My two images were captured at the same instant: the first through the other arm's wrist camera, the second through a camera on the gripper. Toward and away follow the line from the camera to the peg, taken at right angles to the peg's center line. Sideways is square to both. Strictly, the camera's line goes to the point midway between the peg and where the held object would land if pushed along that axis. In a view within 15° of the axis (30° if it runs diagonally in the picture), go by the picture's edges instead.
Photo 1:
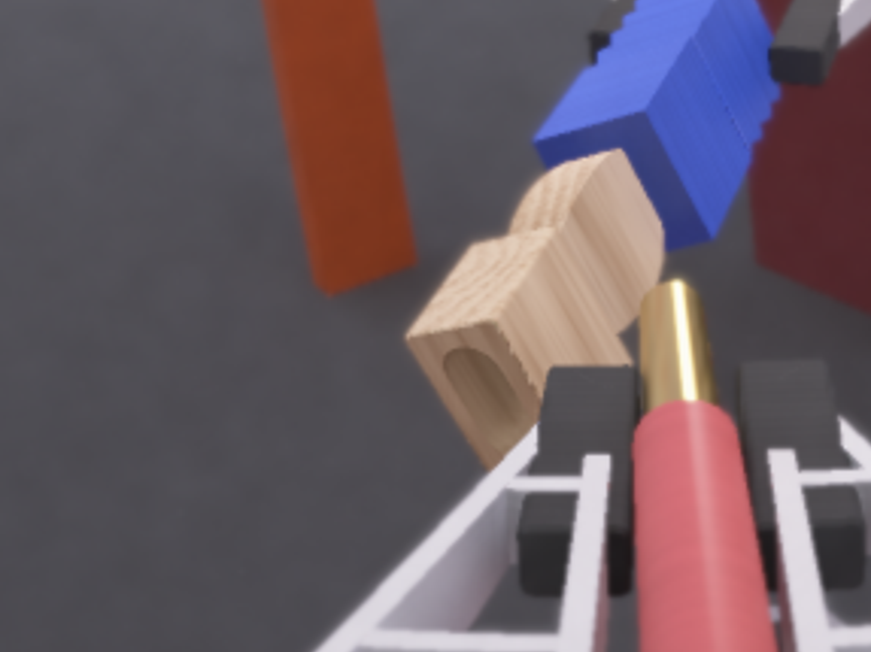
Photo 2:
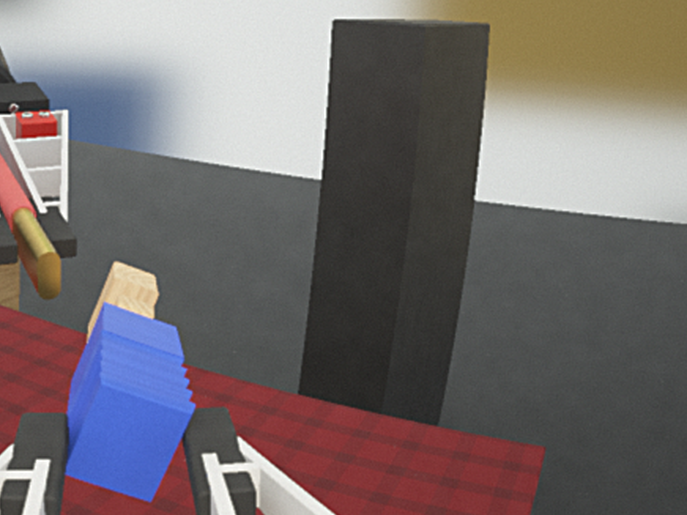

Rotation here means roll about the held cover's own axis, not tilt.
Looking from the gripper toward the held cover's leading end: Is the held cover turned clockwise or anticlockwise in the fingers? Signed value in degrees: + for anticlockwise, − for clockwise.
-22.9

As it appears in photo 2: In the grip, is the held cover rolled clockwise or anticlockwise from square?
clockwise

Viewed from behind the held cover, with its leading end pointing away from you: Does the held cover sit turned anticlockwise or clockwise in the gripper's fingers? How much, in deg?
clockwise, 22.9 degrees

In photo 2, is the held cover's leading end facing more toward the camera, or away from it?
away
